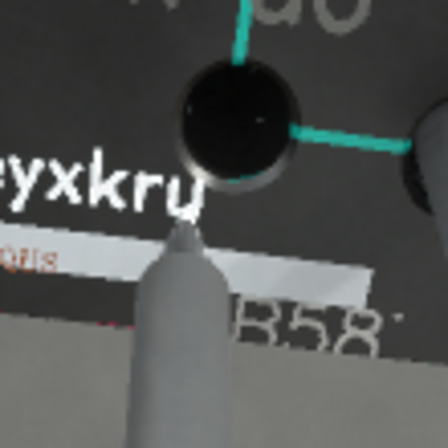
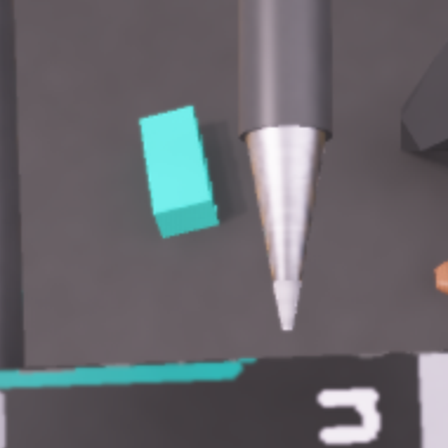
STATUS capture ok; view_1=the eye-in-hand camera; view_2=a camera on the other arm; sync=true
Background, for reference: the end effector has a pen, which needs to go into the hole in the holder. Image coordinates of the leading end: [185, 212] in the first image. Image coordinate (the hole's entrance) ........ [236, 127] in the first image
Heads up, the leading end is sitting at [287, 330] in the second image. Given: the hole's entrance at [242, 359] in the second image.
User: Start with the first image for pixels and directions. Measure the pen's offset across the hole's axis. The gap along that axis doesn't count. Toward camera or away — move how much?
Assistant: 6.2 mm toward the camera.
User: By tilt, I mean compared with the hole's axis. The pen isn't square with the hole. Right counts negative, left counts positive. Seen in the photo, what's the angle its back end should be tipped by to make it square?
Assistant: -2°
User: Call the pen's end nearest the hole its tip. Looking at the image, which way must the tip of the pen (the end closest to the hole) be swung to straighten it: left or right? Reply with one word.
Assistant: left
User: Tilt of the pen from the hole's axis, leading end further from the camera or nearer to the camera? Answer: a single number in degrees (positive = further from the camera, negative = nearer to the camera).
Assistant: 1
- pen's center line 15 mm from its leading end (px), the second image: [286, 156]
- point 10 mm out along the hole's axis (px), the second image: [237, 231]
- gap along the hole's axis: 2.4 mm
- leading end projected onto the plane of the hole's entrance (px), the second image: [288, 358]
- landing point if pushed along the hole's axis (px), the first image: [185, 201]
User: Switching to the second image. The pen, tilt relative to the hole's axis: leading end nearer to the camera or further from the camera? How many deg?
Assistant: 0°
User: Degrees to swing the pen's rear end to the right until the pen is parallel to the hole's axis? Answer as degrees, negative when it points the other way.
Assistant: -2
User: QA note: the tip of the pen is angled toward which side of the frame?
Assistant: Left
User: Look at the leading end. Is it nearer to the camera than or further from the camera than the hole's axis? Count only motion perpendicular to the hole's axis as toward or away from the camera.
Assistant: further
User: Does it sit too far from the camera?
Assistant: Yes.
